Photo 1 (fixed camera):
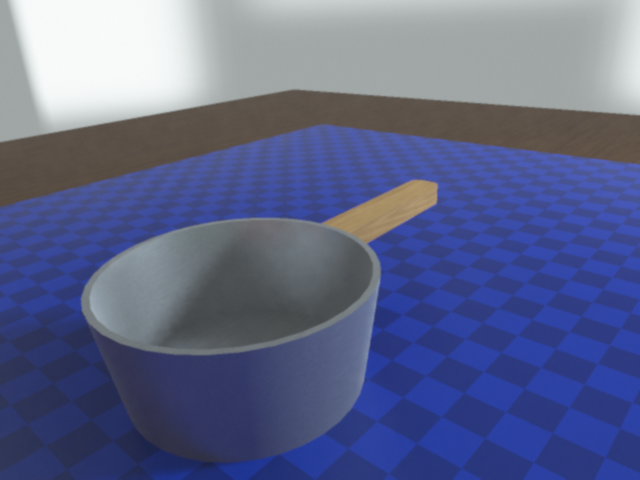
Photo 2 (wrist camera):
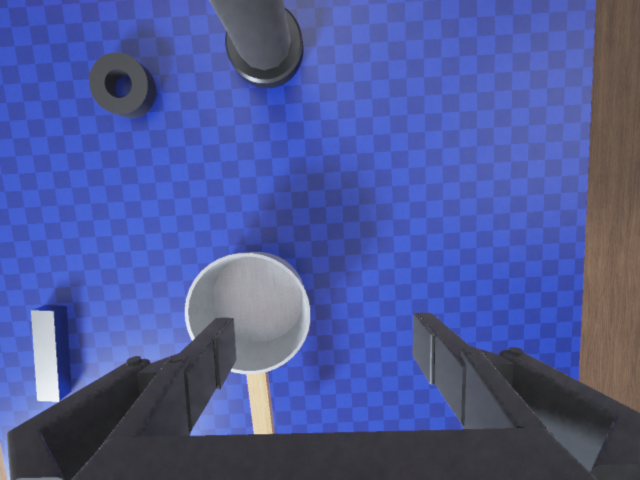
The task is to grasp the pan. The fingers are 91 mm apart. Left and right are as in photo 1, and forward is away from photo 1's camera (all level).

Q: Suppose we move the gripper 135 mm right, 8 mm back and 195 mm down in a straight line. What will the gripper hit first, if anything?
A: The pan
